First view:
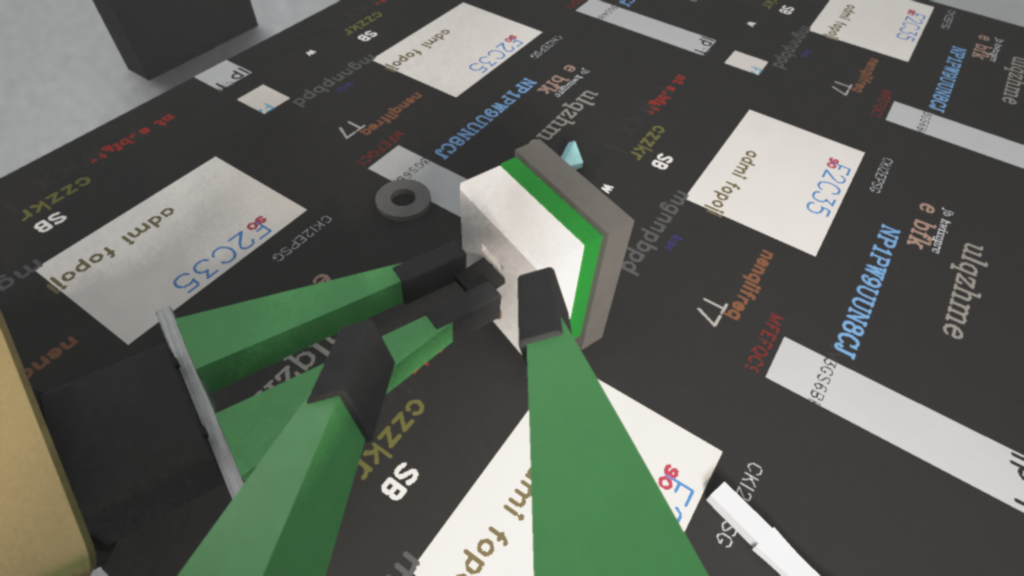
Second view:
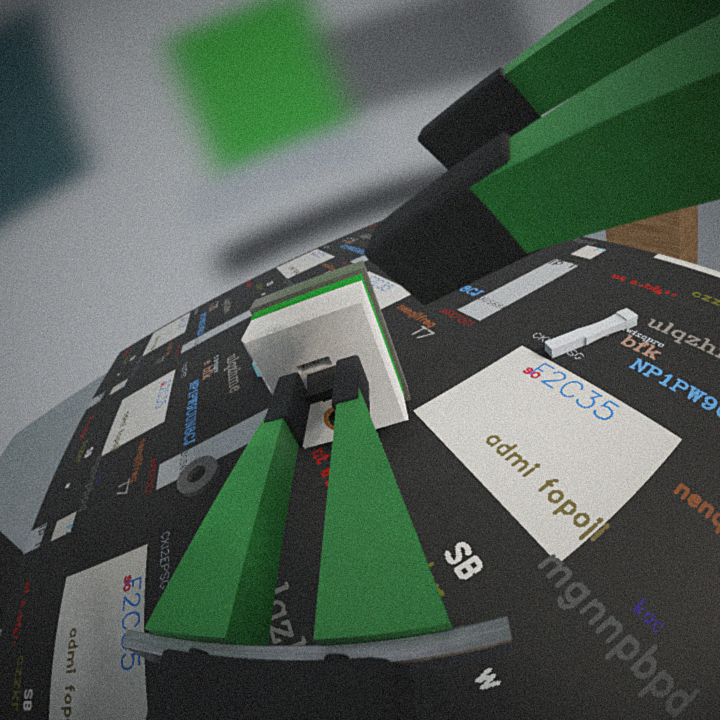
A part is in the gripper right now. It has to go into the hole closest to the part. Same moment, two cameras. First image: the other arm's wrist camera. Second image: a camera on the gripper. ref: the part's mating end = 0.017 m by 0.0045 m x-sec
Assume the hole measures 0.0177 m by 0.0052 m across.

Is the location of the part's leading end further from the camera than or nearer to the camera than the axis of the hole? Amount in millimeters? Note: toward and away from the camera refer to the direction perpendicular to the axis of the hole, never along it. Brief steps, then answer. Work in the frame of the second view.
The second view: leading end at x=323, y=372, hole at x=314, y=365
The first view: leading end at x=494, y=269, hole at x=492, y=257
Let g be the gap along the axis, d the offset away from the second view's camera, and s the offset to the right in the second view
s ≈ 5.3 mm
In the second view it looks 2.7 mm out along the axis: 0.53 g + 0.85 d - 0.02 s = 2.7
In the first view it looks 1.5 mm out along the axis: 0.92 g + 0.38 d - 0.05 s = 1.5
Solving: g = 0.7 mm, d = 2.8 mm
Answer: Further, 2.8 mm
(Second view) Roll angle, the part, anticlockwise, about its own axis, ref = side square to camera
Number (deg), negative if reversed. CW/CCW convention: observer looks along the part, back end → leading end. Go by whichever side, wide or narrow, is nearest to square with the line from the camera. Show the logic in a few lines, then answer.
Across its leading end, its midline runs from x=308, y=377 to x=339, y=367
Square to the camera, that would run from x=306, y=373 to x=340, y=371
So it's rolled about 19° anticlockwise
Answer: +19
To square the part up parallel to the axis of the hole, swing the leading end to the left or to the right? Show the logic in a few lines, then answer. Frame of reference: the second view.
Leading end at x=323, y=372
10 mm back along its center line: x=324, y=385
If it were straight, that would be at x=322, y=383
The difference has a component of 2.0 px to the right
At about 2.09 px/mm, that's 2.0 / 2.09 = 1.0 mm
Its back end leans asin(1.0 / 10) = 6° that way, so its leading end points to the left
Answer: Right
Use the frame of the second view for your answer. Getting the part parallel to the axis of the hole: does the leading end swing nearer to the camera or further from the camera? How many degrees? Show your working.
Leading end at x=323, y=372
10 mm back along its center line: x=324, y=385
If it were straight, that would be at x=322, y=383
The difference has a component of 1.2 px further from the camera
At about 1.73 px/mm, that's 1.2 / 1.73 = 0.7 mm
Its back end leans asin(0.7 / 10) = 4° that way, so its leading end points nearer to the camera
Answer: Further, 4°
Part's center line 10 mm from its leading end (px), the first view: x=478, y=280
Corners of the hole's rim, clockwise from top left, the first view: x=481, y=243, x=502, y=266, x=502, y=273, x=481, y=250
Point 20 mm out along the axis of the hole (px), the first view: x=456, y=276
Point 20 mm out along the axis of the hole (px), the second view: x=310, y=388
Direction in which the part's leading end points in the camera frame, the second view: [-0.11, -0.58, 0.81]
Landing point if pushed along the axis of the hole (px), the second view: x=324, y=371
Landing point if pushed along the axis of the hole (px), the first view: x=495, y=269
